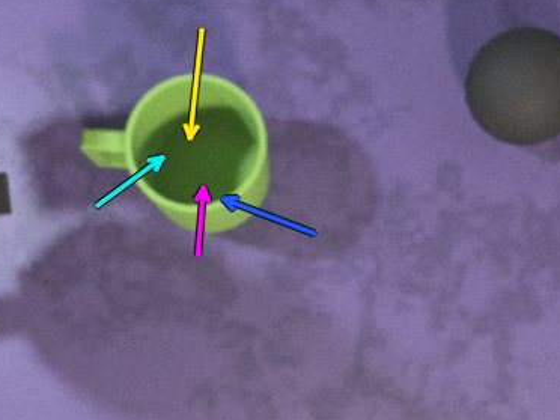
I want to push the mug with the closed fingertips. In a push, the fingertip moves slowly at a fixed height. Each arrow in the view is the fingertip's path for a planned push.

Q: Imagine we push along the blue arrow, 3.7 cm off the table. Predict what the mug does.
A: It slides, and turns clockwise by about 25° (seen from above).
